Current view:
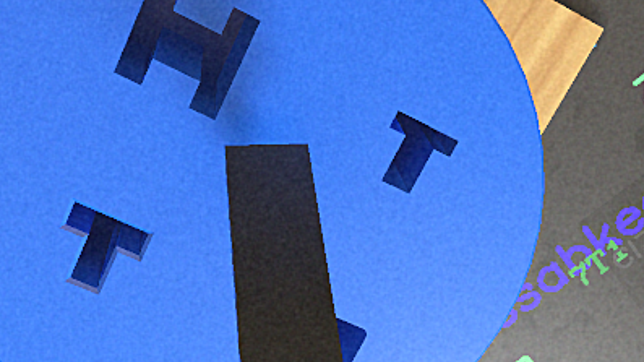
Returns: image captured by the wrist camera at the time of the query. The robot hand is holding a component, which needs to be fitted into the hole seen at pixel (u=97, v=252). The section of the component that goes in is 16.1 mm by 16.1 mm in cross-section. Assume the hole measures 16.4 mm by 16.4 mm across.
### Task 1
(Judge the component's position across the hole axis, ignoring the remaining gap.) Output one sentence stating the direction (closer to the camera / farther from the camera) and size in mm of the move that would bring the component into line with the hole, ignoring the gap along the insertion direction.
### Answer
Move it 25 mm farther from the camera.

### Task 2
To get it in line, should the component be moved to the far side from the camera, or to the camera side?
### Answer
To the far side from the camera, 25 mm.

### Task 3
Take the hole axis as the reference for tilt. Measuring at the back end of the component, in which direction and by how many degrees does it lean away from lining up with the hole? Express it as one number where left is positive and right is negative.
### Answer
-5°

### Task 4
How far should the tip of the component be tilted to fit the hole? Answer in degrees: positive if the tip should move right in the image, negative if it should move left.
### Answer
+5°

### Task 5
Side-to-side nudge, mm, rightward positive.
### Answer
-32 mm

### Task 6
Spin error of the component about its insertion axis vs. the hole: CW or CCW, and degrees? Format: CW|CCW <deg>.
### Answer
CCW 26

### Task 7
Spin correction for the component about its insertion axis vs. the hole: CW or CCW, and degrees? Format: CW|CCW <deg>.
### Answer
CW 26

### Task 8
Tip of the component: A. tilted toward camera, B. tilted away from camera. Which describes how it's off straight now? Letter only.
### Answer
A

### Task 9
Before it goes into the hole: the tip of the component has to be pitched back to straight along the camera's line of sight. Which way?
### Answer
Away from the lens

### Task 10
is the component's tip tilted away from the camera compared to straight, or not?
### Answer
no
